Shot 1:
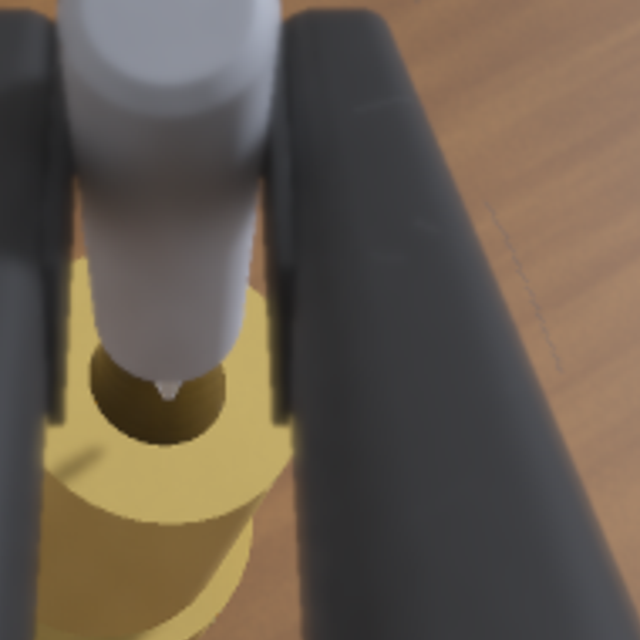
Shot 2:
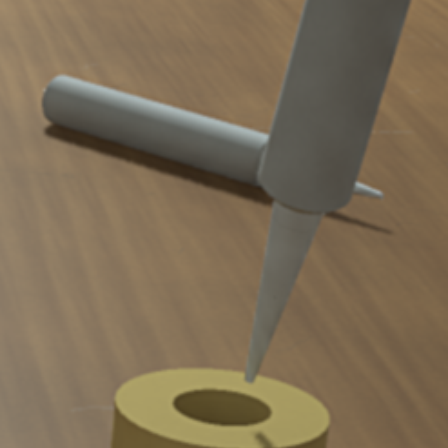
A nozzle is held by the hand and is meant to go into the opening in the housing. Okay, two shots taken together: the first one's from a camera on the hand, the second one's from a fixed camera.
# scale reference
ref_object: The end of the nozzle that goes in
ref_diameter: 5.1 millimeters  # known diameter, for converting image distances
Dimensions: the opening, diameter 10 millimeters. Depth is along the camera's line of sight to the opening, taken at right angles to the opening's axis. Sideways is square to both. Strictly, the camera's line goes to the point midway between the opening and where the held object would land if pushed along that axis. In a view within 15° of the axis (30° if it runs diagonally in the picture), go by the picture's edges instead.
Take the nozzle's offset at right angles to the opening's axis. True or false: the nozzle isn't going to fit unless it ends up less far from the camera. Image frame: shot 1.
False
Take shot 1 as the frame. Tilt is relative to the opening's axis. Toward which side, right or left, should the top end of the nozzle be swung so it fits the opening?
right
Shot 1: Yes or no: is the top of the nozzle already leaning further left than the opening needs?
yes
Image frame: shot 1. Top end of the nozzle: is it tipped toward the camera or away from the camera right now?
toward
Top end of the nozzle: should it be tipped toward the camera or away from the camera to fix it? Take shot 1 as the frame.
away
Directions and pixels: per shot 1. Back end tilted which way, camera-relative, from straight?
Toward the camera.
